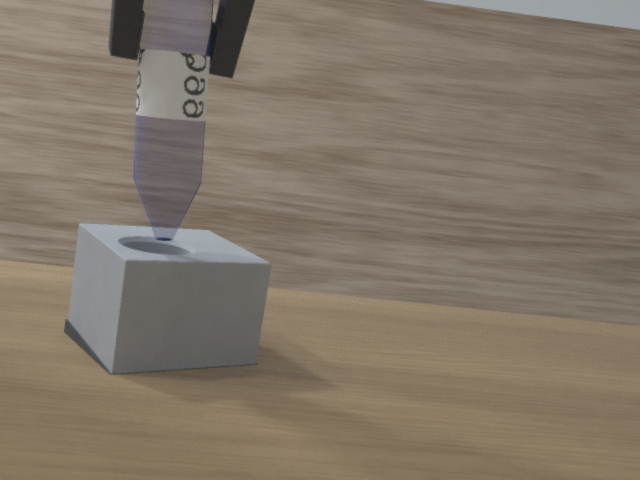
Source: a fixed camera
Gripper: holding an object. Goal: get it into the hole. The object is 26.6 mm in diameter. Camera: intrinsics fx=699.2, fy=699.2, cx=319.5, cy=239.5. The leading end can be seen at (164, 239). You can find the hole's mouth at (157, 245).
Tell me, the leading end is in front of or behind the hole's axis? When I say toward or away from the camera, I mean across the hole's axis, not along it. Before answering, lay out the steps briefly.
Leading end at (164, 239), hole at (157, 245)
Gap along the axis ≈ 5.5 mm
Pushed straight in, it lands at (162, 252)
Its miss has a component of 6.6 px toward the viewer
Scale that way ≈ 0.52 px/mm
Offset = 6.6 / 0.52 = 12.7 mm
=> In front

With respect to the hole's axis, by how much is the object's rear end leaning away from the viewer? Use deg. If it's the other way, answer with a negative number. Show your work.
If it were straight, the object would be seen about 78° from end-on
It's seen about 78° from end-on
Its rear end leans 78 - 78 = 0°
=> 0
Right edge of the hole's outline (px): (191, 249)
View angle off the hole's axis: 78°
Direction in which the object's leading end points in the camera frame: [-0.10, 0.98, 0.19]
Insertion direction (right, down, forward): [-0.17, 0.97, 0.17]
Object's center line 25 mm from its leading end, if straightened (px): (172, 178)
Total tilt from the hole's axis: 4°
